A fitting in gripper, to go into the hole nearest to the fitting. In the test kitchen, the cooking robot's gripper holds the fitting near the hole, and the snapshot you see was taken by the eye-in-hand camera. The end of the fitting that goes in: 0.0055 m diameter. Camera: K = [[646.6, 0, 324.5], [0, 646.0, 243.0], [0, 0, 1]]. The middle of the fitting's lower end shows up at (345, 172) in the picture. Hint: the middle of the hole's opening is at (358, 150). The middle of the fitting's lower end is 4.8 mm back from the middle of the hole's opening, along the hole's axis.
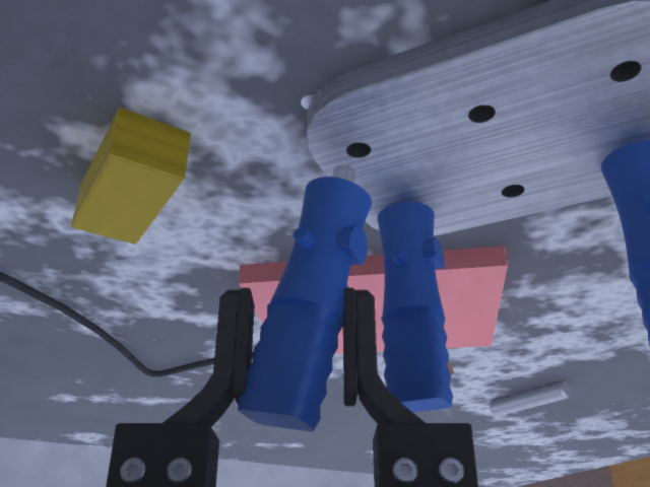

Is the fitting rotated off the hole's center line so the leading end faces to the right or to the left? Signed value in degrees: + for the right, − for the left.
+14
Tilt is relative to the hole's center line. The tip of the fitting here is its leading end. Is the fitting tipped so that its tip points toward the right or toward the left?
Its tip points toward the right.
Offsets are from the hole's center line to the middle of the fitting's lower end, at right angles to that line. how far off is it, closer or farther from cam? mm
farther, 1.8 mm
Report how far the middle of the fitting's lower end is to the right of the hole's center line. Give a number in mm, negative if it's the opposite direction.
-3.2
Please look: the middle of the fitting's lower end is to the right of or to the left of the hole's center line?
left
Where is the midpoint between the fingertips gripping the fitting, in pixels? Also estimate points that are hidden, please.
(298, 296)
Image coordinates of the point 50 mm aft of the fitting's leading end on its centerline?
(288, 376)
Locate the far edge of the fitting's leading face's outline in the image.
(345, 178)
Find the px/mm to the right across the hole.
4.3
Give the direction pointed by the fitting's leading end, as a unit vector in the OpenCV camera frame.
[0.24, -0.85, 0.48]
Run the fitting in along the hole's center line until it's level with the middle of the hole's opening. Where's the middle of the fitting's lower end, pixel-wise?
(345, 155)
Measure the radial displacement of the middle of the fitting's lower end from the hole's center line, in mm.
3.7 mm
